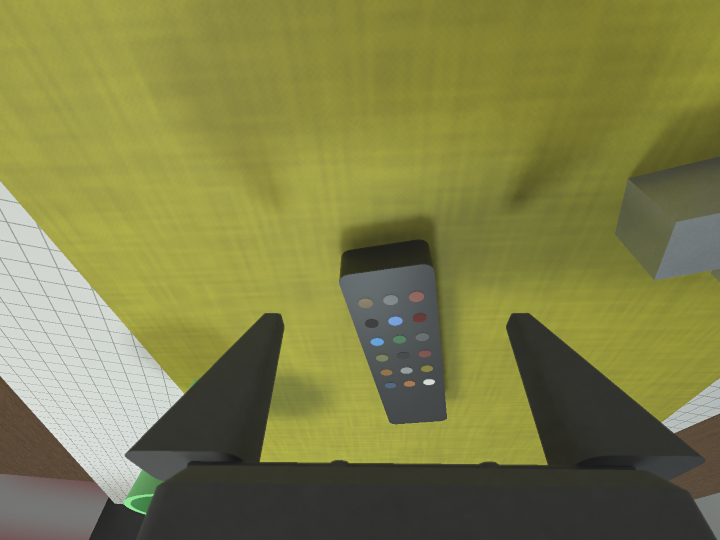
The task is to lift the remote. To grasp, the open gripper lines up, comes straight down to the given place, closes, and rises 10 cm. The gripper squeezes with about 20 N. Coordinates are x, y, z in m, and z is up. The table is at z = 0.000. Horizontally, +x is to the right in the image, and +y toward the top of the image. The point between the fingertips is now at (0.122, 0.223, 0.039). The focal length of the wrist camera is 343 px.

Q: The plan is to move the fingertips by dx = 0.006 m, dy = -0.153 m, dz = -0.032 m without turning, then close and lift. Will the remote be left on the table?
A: Yes.

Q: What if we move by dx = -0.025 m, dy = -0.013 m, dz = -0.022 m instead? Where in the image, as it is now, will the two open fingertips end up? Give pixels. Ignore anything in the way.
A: (243, 299) and (432, 298)

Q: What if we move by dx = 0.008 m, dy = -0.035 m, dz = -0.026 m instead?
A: (318, 322) and (489, 322)

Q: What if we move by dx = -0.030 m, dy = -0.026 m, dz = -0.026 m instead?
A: (241, 310) and (418, 310)

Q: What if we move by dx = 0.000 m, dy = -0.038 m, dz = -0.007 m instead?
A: (297, 357) and (480, 358)

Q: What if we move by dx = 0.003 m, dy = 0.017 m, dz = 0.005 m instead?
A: (282, 301) and (536, 300)
